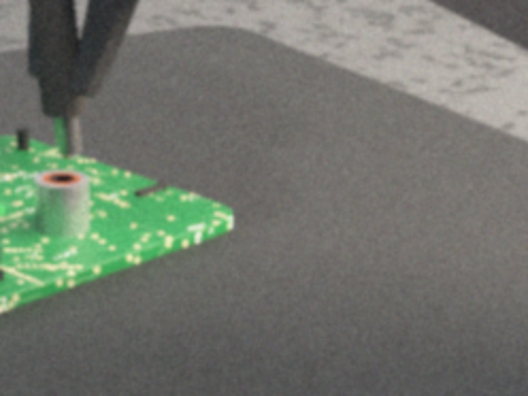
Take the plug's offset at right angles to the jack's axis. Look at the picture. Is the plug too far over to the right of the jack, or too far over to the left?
right

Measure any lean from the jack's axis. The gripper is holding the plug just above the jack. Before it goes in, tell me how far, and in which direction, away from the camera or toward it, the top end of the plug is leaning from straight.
4.6 degrees, toward the camera

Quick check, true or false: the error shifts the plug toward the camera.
True

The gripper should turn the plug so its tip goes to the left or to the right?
So the tip goes to the left.
